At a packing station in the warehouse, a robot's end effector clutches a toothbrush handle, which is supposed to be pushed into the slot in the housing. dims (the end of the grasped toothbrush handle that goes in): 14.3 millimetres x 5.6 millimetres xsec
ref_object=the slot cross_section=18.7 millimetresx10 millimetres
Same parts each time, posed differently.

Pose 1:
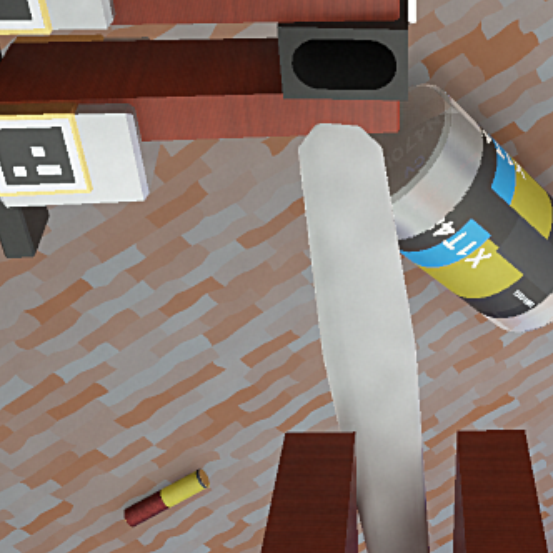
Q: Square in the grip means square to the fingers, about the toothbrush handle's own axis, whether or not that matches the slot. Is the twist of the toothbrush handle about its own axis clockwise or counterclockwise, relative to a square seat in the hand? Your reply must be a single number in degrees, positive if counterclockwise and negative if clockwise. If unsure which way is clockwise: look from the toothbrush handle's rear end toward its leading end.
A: -20
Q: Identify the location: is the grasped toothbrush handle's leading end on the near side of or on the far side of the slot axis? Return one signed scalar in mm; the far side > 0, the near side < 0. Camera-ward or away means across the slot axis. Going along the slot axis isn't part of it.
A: 4.1
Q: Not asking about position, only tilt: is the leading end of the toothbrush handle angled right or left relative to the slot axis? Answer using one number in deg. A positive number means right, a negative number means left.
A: -13
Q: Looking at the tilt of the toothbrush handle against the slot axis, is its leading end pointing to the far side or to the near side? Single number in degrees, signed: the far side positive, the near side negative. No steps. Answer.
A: -23
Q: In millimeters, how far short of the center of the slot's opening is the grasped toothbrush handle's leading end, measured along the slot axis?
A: 15.7 mm

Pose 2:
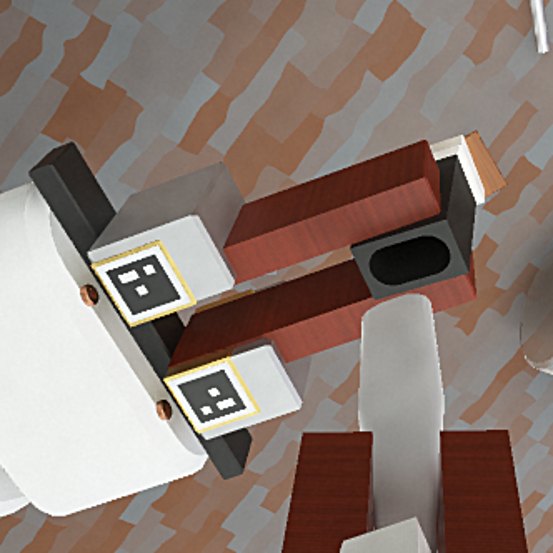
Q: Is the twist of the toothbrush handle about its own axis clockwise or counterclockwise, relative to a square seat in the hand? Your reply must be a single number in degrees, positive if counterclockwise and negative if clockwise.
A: 20
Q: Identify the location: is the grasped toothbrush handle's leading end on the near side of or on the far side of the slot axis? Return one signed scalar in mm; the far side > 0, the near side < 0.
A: 0.0
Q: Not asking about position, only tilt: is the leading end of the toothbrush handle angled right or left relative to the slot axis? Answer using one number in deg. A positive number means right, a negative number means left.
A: -7
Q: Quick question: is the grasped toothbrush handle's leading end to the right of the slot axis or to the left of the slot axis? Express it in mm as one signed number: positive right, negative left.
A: -0.6
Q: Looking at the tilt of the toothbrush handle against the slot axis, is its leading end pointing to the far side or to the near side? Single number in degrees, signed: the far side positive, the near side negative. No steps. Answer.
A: 10
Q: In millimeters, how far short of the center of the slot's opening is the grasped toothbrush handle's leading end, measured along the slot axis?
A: 18.5 mm

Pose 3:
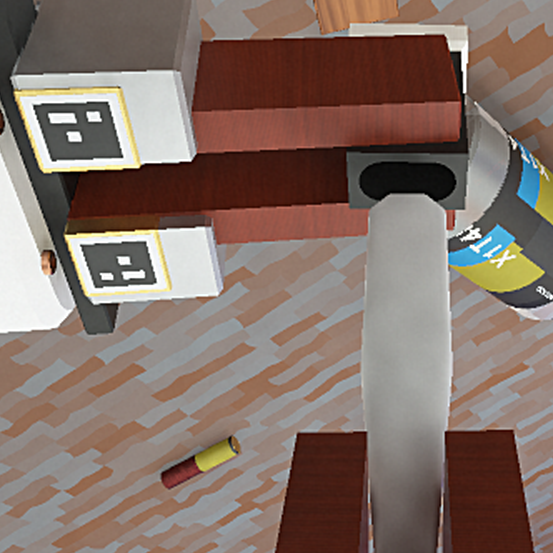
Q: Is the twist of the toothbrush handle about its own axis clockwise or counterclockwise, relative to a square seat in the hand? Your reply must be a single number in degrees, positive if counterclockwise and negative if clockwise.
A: 0
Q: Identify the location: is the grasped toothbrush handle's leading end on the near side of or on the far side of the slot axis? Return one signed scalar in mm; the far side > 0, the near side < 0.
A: 0.0
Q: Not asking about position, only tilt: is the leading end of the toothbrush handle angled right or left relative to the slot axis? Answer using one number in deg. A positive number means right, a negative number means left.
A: 0
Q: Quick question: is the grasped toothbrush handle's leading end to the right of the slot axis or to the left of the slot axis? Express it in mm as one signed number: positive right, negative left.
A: 0.0
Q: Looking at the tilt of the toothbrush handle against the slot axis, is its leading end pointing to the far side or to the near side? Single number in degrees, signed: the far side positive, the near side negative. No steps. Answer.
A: 0
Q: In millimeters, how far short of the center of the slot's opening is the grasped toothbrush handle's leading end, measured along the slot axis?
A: 5.3 mm

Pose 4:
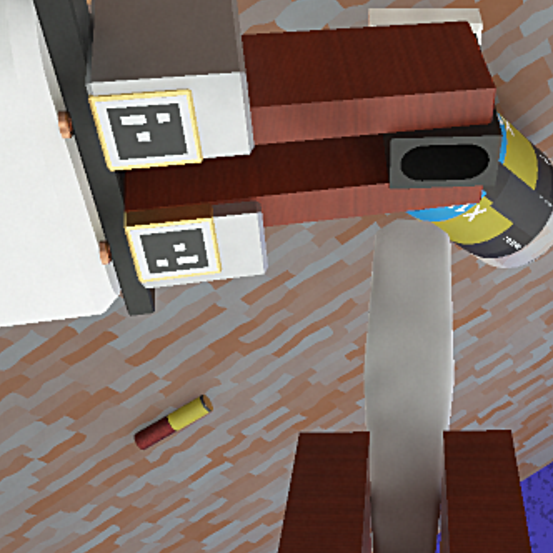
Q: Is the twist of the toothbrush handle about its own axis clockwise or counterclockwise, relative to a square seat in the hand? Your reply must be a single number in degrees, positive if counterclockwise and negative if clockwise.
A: -3
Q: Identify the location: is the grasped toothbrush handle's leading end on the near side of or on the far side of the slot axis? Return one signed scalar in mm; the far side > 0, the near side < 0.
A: -1.5
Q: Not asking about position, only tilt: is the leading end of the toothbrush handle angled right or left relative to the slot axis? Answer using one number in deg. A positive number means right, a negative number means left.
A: 5
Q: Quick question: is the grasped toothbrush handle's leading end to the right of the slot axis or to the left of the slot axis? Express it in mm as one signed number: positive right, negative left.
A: -8.4
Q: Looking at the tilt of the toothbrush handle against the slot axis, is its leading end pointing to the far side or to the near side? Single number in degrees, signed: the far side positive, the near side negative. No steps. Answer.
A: 11
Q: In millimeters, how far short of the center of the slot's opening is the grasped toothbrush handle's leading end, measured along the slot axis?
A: 17.9 mm

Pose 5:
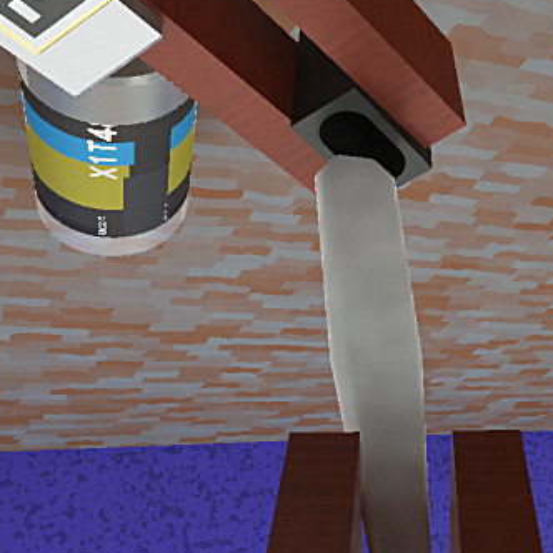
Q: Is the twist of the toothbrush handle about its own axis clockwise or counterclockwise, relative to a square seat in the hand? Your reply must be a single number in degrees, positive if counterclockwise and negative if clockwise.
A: -17
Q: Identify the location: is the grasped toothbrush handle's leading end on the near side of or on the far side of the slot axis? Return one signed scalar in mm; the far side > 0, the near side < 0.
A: 1.6
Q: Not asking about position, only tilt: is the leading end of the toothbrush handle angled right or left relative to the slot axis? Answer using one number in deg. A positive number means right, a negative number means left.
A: -6
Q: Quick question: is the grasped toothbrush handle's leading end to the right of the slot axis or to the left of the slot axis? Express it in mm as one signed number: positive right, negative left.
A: -1.7
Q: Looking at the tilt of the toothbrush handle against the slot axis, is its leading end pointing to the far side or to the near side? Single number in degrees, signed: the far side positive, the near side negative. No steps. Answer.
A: -7
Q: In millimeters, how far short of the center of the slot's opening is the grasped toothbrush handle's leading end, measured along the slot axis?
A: 2.2 mm

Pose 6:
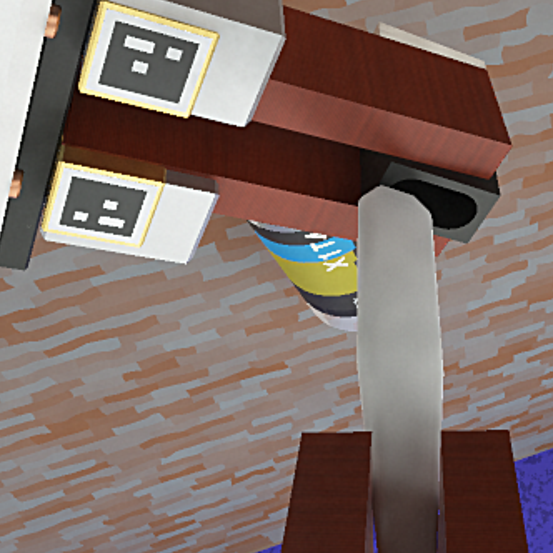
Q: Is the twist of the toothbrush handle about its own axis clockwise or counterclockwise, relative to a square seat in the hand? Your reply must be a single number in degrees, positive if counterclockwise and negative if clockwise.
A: -25
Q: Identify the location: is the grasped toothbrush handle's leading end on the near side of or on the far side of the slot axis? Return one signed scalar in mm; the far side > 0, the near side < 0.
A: -4.0
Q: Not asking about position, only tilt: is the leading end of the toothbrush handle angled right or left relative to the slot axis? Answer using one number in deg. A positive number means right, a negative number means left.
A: 1
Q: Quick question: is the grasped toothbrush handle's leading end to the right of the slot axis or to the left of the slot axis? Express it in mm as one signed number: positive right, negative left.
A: -6.7
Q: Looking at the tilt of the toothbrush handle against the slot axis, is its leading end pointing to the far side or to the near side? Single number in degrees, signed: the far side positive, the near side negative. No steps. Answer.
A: 1
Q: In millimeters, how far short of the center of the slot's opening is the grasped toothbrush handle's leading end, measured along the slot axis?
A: 1.2 mm

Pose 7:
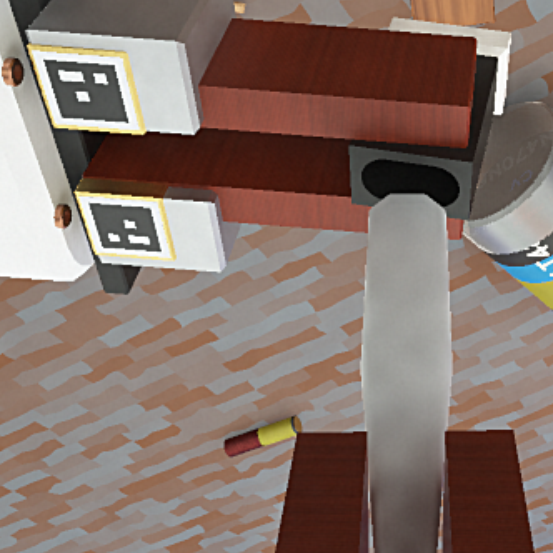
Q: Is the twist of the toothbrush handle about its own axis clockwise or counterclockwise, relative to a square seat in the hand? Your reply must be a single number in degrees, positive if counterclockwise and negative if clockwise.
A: 0
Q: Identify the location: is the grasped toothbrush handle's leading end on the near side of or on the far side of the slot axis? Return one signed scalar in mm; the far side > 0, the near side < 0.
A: 3.3
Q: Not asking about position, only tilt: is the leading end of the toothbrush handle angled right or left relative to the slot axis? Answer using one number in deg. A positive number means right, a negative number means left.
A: -11
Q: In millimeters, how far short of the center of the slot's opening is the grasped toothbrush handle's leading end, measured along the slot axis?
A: 1.0 mm

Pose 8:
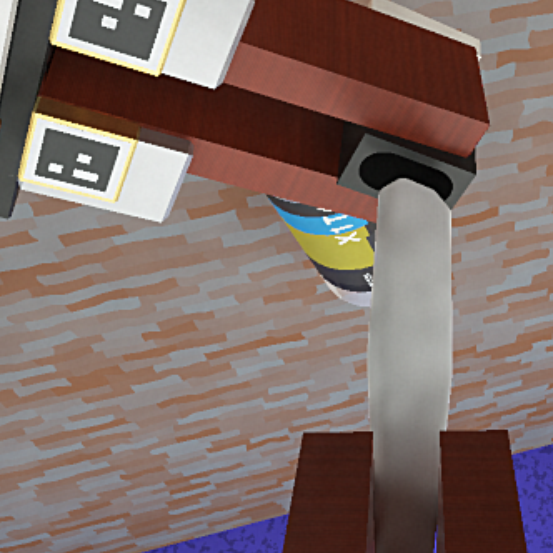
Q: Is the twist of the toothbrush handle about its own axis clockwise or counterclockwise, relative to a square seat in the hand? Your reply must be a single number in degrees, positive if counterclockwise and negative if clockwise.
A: -28
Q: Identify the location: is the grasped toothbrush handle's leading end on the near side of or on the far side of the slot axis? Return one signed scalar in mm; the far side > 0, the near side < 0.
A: -1.9
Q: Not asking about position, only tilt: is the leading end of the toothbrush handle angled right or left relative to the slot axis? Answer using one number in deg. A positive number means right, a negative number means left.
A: 0
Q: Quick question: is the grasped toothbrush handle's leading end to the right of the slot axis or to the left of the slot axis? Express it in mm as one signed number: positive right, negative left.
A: 1.8
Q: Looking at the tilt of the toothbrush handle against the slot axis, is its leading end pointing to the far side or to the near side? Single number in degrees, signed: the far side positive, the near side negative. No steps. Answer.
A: 0
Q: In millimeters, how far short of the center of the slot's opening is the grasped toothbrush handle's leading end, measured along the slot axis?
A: 4.8 mm
